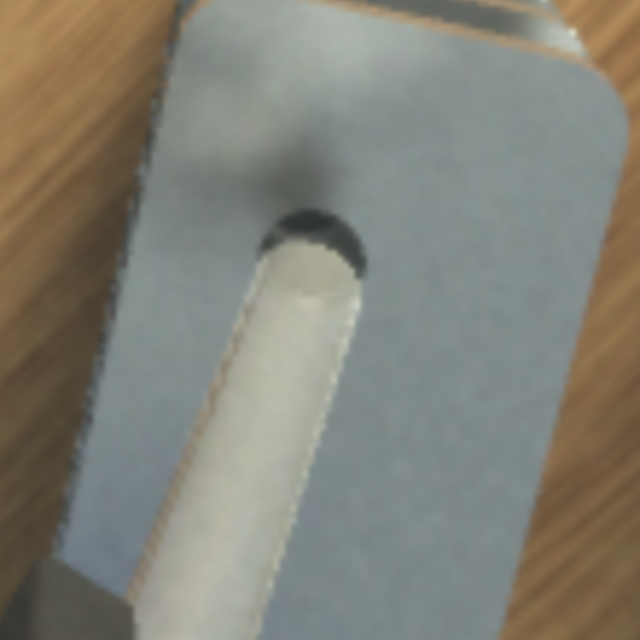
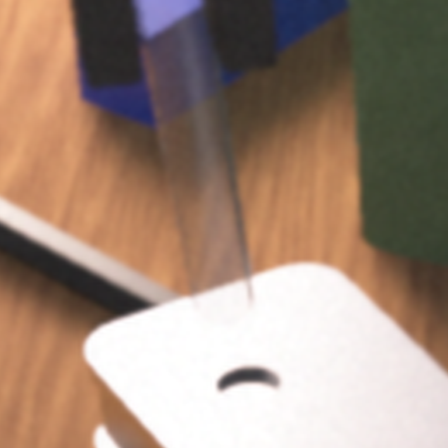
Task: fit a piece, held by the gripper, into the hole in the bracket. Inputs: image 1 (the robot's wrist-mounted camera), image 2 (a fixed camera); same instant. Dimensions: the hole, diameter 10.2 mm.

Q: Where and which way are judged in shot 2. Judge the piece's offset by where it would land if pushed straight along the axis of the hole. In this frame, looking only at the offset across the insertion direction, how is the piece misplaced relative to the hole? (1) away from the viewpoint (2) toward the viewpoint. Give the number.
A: 1
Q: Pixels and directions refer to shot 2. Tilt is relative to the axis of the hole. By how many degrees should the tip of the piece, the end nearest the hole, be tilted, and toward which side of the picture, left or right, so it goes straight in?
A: 3° to the left
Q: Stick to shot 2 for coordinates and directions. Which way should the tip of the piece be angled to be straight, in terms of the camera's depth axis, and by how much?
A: Toward the camera, 20°
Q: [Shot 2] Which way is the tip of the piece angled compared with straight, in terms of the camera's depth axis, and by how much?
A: Away from the camera, 20°
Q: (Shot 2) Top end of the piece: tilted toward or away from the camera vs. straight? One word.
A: toward
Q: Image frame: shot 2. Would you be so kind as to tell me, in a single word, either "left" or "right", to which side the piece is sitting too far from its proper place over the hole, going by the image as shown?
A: left
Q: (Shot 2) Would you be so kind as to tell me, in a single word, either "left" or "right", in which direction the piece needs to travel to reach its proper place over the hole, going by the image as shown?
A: right
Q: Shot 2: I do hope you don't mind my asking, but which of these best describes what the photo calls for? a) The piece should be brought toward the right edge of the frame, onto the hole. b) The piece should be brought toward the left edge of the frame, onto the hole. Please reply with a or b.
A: a
